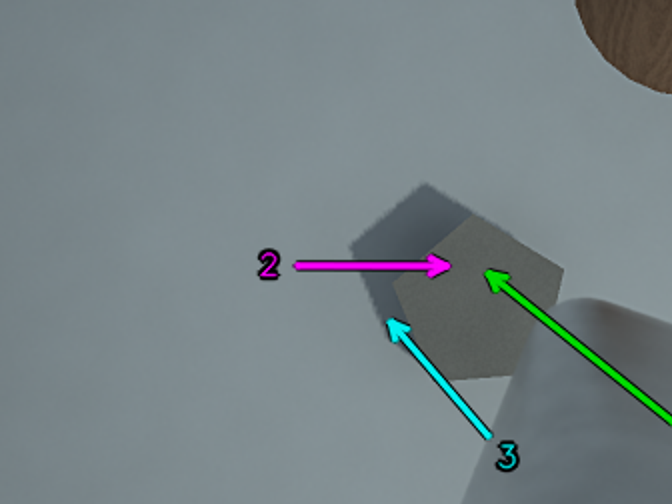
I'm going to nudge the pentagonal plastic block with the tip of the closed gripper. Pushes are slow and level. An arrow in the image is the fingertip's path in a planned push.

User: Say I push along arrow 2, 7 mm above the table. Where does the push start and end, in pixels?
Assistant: From [297, 265] to [446, 265]

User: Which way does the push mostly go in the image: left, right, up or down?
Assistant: right

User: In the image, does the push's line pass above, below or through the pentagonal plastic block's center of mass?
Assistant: Above it

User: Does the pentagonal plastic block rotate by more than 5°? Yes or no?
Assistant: Yes
